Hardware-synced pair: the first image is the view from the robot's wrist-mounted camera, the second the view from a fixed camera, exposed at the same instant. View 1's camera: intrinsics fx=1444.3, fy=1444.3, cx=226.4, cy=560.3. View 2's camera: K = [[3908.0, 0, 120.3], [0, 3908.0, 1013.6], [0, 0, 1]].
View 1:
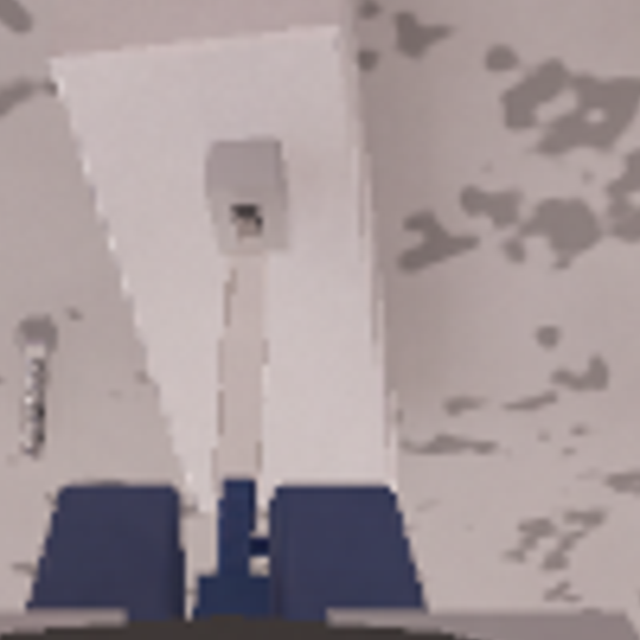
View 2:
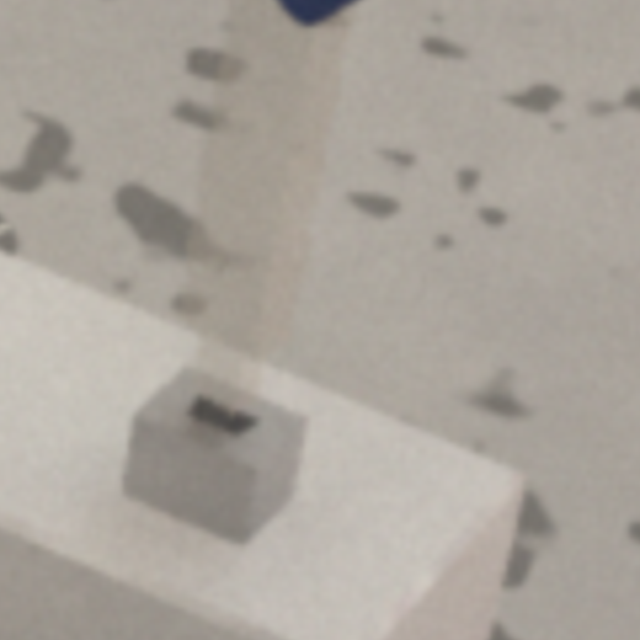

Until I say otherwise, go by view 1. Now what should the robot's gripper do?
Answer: Turn the grasped insert 10° counterclockwise, as seen from its rear end. Then slide it straight in.
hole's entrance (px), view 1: (248, 221)
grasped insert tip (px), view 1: (248, 234)
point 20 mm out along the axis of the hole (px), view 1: (241, 383)
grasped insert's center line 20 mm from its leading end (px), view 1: (241, 396)
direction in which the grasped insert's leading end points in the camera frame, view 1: [0.04, -0.85, 0.53]
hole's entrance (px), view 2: (221, 416)
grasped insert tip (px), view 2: (221, 396)
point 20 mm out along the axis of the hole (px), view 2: (266, 147)
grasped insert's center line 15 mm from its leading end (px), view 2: (257, 196)
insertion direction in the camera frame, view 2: [-0.12, 0.71, 0.69]
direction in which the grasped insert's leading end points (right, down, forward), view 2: [-0.13, 0.71, 0.69]
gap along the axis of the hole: 0.15 cm
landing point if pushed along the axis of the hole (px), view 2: (218, 415)
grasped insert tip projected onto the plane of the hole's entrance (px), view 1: (248, 222)
